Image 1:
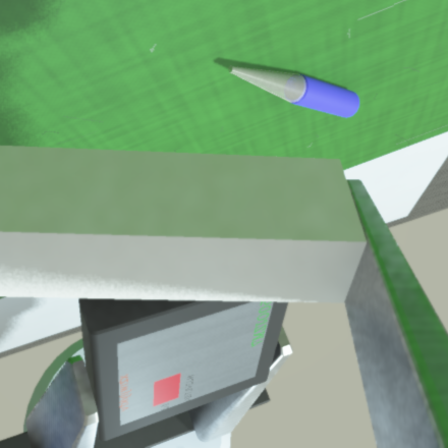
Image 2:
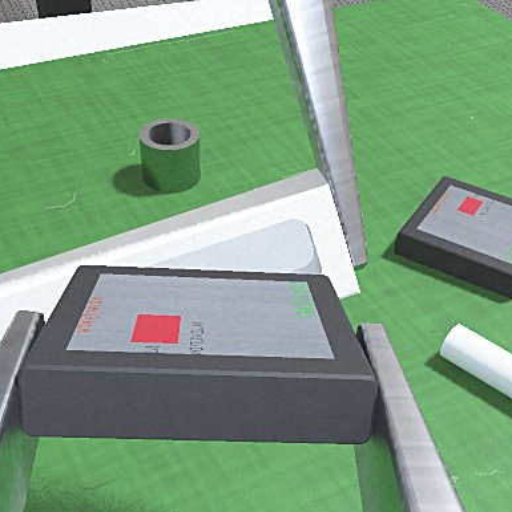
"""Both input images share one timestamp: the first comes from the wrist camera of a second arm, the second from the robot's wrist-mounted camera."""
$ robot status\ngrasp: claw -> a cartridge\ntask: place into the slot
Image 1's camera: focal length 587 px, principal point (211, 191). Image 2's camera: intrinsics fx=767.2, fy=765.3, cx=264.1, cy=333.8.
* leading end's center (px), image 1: (192, 283)
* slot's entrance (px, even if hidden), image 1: (181, 258)
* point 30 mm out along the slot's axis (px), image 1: (175, 350)
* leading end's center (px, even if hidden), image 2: (204, 296)
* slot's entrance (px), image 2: (192, 288)
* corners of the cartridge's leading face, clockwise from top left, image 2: (78, 266), (328, 276), (324, 324), (79, 315)
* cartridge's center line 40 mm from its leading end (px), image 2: (200, 404)
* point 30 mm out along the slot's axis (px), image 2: (186, 356)
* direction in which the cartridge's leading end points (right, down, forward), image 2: [-0.06, -0.37, 0.93]
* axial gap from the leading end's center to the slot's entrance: 6.8 mm
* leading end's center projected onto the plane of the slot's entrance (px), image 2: (204, 283)
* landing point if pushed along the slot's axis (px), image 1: (194, 259)
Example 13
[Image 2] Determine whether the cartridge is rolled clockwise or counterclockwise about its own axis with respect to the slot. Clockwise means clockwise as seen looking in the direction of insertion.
clockwise
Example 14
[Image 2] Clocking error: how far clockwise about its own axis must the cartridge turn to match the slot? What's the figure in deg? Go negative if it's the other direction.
-21.4
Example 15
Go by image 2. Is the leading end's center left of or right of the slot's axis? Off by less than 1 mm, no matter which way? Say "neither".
right
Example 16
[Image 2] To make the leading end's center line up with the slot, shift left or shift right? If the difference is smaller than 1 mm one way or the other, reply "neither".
left
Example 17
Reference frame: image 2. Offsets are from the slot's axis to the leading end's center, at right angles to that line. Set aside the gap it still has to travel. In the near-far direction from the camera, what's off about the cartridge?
It's too near the camera.
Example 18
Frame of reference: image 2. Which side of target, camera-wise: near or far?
Near.
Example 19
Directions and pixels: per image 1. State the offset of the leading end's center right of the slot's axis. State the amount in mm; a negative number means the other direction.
+2.4
